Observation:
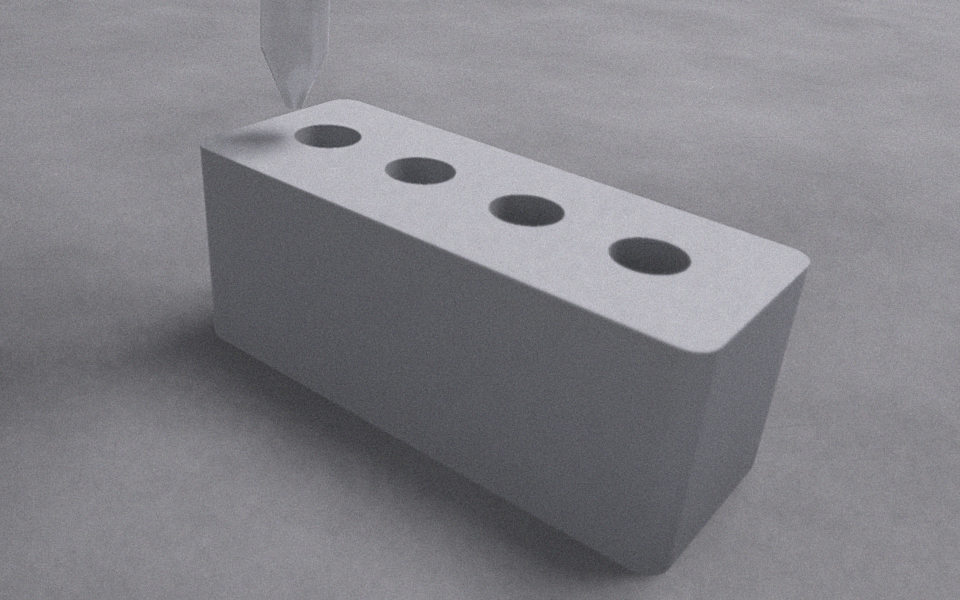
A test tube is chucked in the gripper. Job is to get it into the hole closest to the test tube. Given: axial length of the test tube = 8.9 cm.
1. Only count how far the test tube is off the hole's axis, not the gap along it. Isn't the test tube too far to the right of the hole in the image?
No
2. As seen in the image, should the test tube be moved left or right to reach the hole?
Right
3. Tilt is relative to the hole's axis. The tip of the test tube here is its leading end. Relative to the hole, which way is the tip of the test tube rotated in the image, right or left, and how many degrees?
Left, 2 degrees
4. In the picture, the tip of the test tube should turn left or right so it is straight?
right
